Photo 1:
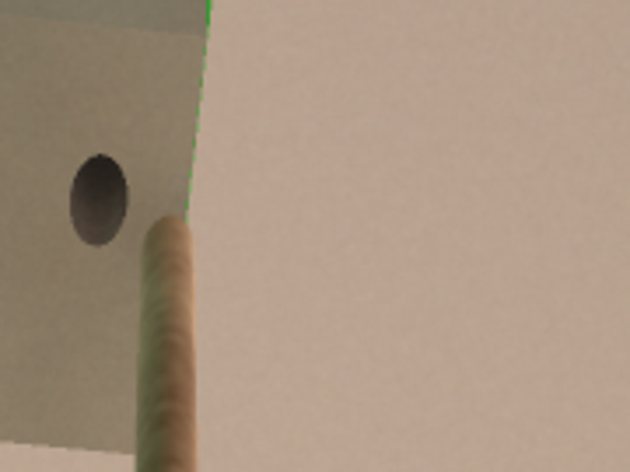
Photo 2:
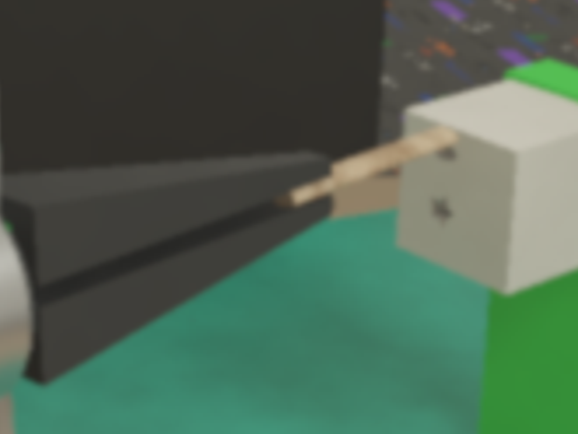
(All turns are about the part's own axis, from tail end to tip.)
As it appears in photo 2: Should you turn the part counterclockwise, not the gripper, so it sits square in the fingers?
Yes
